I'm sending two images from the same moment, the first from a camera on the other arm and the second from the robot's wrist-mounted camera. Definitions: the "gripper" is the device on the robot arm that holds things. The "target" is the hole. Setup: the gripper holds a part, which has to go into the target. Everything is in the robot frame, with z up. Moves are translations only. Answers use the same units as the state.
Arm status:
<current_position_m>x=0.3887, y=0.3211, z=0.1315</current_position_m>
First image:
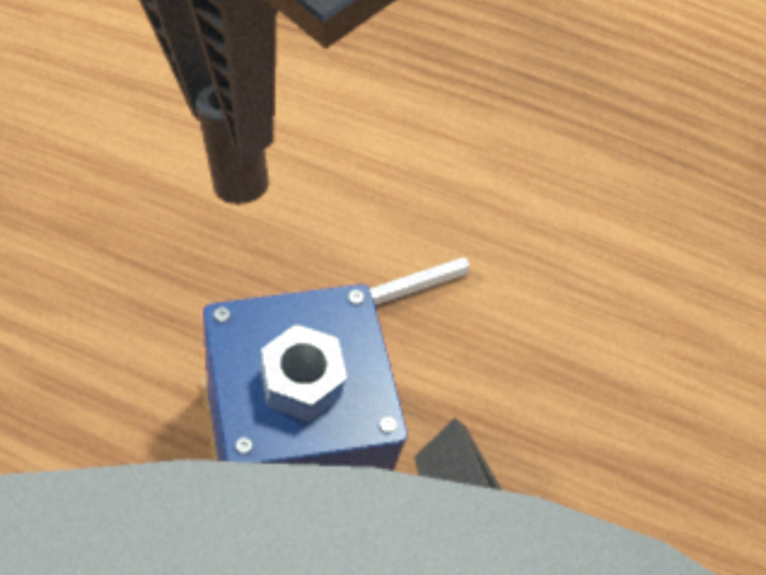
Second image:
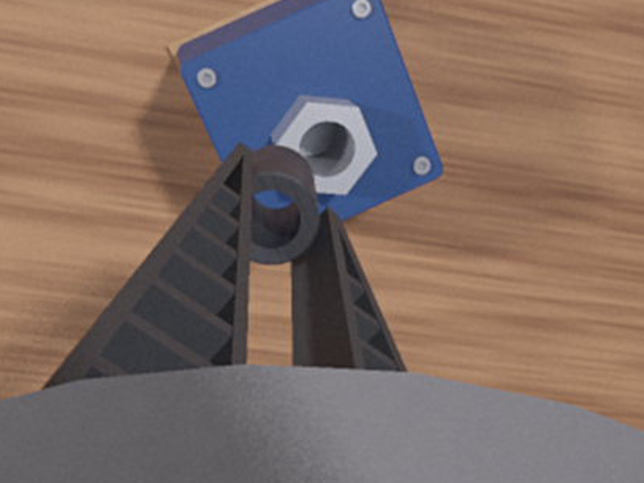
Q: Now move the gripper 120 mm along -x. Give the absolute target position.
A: x=0.2687, y=0.3211, z=0.1315
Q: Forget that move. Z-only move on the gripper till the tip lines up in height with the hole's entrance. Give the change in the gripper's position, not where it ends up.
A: x=0.0000, y=0.0000, z=-0.0641
